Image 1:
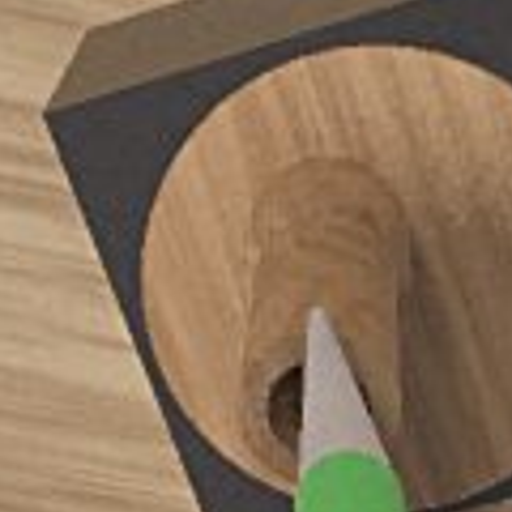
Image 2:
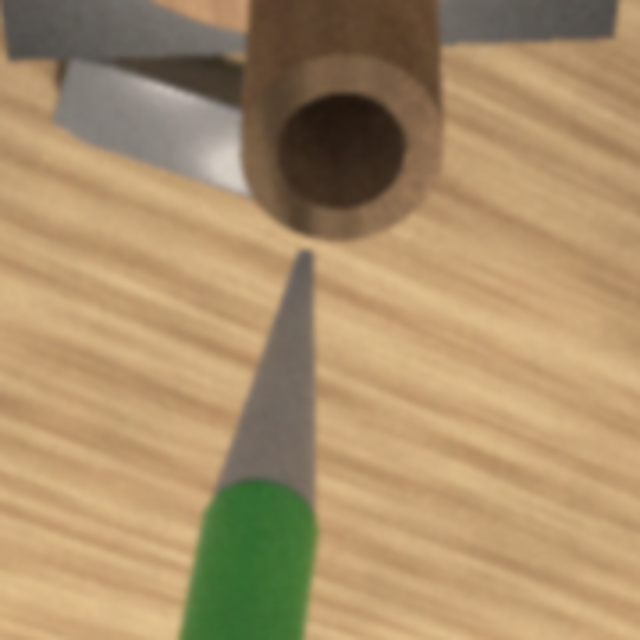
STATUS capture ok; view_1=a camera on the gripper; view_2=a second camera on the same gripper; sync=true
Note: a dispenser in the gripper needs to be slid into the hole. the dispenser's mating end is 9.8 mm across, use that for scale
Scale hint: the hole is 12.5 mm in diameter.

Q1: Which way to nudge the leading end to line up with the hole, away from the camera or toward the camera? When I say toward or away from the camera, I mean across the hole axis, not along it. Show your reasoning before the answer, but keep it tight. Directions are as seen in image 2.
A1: Image 2: leading end at (305, 256), hole at (341, 152)
Image 1: leading end at (317, 315), hole at (318, 410)
Let g be the gap along the axis, d the offset away from image 2's camera, and s the offset to the right in image 2
s ≈ -3.3 mm
In image 2 it looks 9.6 mm out along the axis: 0.55 g + 0.83 d + 0.01 s = 9.6
In image 1 it looks -10.7 mm out along the axis: 0.41 g - 0.86 d + 0.31 s = -10.7
Solving: g = 0.3 mm, d = 11.4 mm
Answer: toward

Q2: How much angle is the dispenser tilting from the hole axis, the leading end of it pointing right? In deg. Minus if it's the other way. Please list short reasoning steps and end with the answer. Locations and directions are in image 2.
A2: Leading end at (305, 256)
50 mm back along its center line: (249, 589)
If it were straight, that would be at (295, 623)
The difference has a component of 45.9 px left
At about 11.62 px/mm, that's 45.9 / 11.62 = 4.0 mm
Its tail end leans asin(4.0 / 50) = 5° that way, so its leading end points right
Answer: 5

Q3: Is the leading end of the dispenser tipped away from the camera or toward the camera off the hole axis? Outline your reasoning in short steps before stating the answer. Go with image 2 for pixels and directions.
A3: Leading end at (305, 256)
50 mm back along its center line: (249, 589)
If it were straight, that would be at (295, 623)
The difference has a component of 31.1 px toward the camera
At about 8.12 px/mm, that's 31.1 / 8.12 = 3.8 mm
Its tail end leans asin(3.8 / 50) = 4° that way, so its leading end points away from the camera
Answer: away
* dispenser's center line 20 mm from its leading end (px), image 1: (331, 394)
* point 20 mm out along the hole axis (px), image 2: (339, 286)
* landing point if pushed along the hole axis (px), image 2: (305, 255)
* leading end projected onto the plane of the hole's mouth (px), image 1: (317, 314)
